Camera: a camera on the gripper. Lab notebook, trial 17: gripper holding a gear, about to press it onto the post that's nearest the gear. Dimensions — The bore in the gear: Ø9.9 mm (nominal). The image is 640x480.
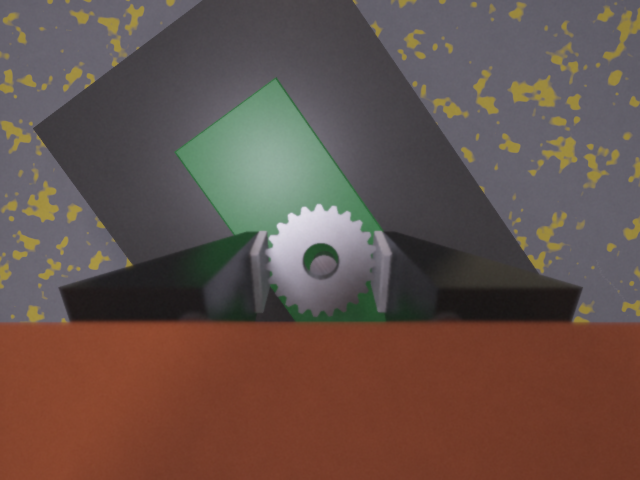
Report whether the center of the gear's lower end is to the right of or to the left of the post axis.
Left

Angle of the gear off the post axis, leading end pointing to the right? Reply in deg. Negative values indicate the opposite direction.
-1

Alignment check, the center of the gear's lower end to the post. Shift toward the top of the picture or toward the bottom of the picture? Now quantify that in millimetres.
Down, 3 mm
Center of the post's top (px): (324, 269)
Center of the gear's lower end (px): (320, 258)
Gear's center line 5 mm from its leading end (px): (320, 259)
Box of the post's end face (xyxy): [310, 255, 338, 283]
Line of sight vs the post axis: 6 deg
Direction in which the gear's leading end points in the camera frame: [0.00, -0.06, 1.00]

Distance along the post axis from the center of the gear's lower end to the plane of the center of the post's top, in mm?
Hard to tell from nearly end-on: roughly 0 to 3 mm. A look from the side would help.
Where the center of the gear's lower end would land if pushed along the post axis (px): (320, 258)
